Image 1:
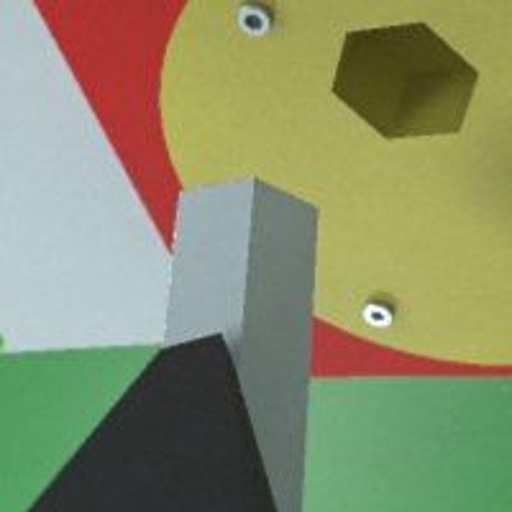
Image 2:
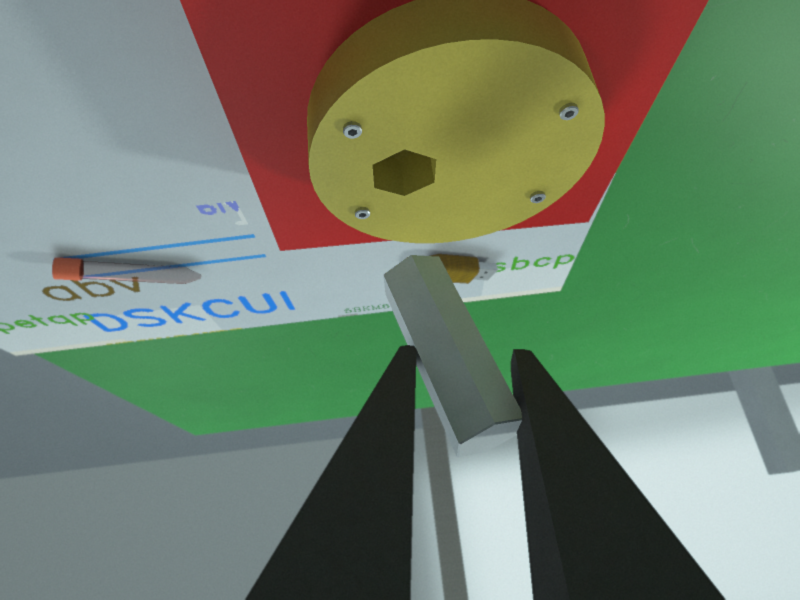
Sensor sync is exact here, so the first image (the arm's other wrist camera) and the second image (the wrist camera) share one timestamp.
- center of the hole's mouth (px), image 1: [403, 83]
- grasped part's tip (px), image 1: [245, 219]
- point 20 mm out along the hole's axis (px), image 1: [363, 193]
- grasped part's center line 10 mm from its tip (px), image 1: [238, 292]
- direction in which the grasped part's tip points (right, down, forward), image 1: [0.08, -0.88, 0.46]
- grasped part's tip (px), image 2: [411, 274]
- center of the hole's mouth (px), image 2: [404, 174]
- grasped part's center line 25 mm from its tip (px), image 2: [447, 348]
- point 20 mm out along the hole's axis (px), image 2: [412, 235]
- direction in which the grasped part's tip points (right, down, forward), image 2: [-0.35, -0.77, 0.54]
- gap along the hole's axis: 23.8 mm
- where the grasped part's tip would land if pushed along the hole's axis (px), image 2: [402, 204]
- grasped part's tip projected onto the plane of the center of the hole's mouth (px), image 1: [300, 90]
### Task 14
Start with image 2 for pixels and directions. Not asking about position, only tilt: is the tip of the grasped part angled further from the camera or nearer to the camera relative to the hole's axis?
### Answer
further
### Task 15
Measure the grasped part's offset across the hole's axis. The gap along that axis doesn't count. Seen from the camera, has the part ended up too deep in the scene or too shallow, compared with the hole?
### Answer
Too deep
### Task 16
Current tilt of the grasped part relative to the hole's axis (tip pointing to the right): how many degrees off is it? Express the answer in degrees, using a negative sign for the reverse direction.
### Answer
-15
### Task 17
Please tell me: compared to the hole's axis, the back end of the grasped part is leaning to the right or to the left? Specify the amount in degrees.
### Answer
right, 15°
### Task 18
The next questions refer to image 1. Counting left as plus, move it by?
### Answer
-11.8 mm
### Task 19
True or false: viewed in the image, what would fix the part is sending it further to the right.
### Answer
True
